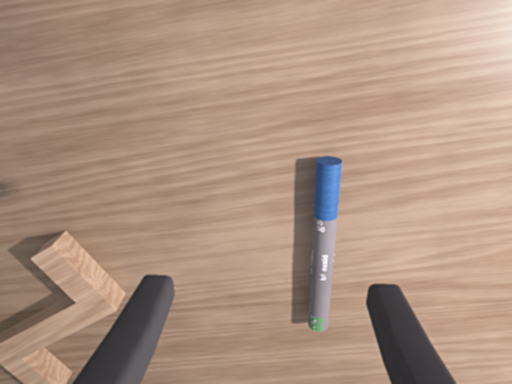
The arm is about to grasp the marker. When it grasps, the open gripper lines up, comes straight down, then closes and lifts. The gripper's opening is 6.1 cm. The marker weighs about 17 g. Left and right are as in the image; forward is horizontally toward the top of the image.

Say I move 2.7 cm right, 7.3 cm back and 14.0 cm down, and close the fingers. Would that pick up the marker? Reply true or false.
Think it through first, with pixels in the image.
Open fingertips: [267, 240] and [351, 243]
Their height above the table: 0.4 cm
Way in: clear.
The fingers overlap it by 1.2 cm from their tips.
Width at the pads: 1.5 cm
Once gripped, the pads press on it head-on.
Weight: about 17 g
Center of mass: [323, 251], 0.5 cm horizontally from the middle of where it's gripped
The pads can hold that.
Answer: true

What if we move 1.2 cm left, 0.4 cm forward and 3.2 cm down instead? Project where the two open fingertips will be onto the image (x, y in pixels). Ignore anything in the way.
[162, 225] and [319, 230]

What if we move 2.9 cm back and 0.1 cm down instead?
[182, 350] and [356, 358]

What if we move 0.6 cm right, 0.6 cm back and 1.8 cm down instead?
[204, 269] and [372, 275]

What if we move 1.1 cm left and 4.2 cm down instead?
[172, 220] and [319, 225]
